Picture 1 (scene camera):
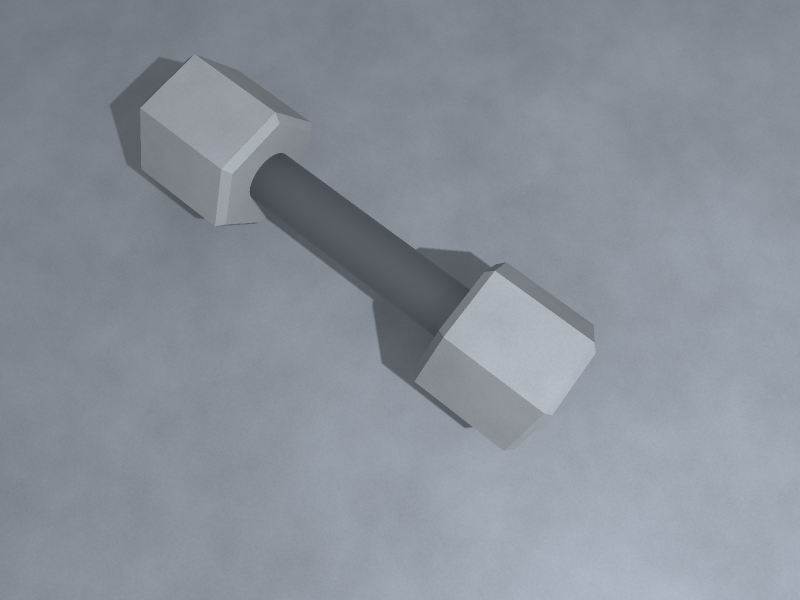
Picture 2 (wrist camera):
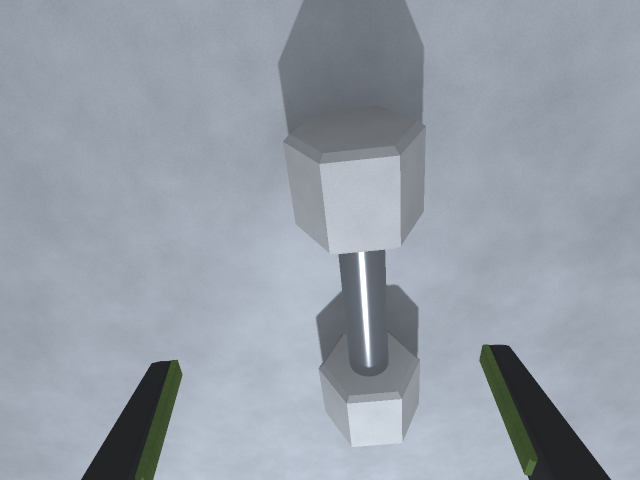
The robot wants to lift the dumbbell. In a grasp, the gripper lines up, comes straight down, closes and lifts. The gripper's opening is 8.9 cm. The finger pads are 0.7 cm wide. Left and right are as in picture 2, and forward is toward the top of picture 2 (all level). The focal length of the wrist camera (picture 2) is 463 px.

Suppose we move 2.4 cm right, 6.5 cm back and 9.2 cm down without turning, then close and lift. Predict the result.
It slips out of the fingers as they lift.

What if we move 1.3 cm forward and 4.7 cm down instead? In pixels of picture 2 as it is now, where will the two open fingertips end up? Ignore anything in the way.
[203, 240] and [447, 228]

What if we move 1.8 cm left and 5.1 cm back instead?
[154, 462] and [403, 451]

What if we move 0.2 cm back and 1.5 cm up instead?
[169, 412] and [495, 396]

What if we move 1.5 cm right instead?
[229, 365] and [528, 351]

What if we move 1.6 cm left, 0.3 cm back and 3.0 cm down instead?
[157, 306] and [407, 293]

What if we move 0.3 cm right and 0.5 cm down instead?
[193, 352] and [483, 338]

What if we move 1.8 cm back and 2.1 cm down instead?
[202, 356] and [452, 343]
